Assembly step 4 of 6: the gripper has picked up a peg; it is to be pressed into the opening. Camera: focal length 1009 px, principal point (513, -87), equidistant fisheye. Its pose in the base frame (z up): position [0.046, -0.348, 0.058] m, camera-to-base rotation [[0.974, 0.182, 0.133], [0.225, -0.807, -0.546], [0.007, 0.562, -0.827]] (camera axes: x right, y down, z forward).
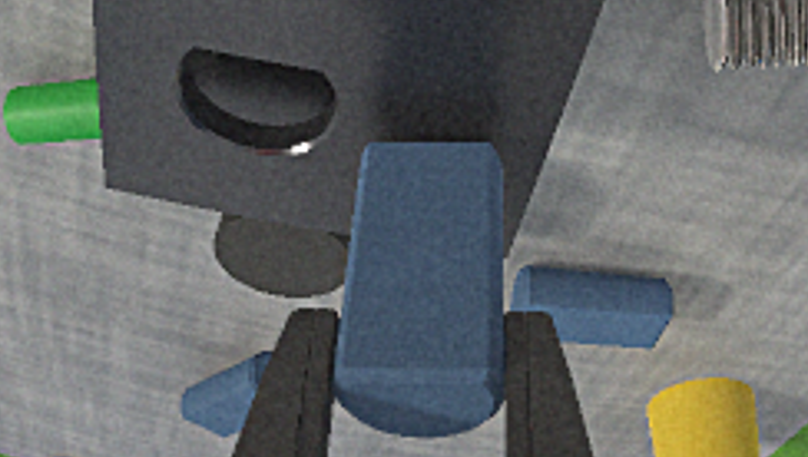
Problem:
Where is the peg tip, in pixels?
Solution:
(431, 164)
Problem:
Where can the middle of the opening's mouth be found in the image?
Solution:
(255, 98)
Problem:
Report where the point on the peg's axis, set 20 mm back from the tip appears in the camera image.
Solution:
(424, 292)
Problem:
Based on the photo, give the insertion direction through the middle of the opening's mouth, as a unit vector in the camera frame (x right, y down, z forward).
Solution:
[-0.01, -0.56, 0.83]
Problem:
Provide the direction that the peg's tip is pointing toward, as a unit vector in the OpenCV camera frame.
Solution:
[-0.01, -0.53, 0.85]
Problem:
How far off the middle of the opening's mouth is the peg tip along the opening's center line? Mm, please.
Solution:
4 mm
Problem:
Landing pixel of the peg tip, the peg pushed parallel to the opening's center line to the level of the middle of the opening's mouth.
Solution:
(433, 143)
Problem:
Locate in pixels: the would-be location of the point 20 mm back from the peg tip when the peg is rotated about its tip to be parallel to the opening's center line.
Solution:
(423, 296)
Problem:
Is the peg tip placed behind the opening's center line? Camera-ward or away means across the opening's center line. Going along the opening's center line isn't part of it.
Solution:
yes
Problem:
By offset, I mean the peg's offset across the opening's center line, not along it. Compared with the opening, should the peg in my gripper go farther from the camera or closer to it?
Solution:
It should go closer to the camera.
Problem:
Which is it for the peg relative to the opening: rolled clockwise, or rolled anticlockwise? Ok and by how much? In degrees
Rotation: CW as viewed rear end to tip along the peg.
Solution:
13° anticlockwise
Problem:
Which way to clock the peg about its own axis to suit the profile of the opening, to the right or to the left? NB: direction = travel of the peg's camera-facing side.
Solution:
right
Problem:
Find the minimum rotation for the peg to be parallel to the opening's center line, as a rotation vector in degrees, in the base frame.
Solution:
[2, 0, 0]
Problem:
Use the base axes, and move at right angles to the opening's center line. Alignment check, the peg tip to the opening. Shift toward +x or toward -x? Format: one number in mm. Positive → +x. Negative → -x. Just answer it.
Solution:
-23
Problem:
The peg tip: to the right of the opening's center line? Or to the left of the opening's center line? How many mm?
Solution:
23 mm right
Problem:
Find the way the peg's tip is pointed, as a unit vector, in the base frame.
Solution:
[0.00, -0.04, -1.00]
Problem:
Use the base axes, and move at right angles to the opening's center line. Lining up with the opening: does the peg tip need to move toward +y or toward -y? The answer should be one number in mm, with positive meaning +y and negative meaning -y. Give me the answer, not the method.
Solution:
3
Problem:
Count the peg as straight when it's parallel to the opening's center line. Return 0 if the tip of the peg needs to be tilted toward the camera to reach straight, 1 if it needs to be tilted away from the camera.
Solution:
0
